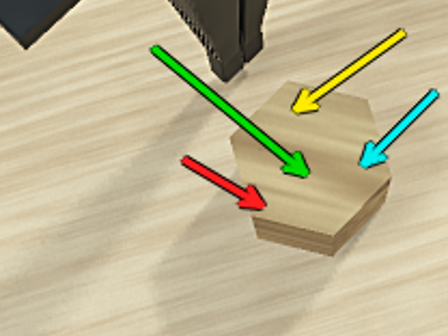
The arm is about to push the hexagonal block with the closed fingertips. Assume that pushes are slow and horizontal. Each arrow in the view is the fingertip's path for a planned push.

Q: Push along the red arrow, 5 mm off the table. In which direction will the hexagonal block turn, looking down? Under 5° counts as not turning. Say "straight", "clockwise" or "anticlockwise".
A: anticlockwise
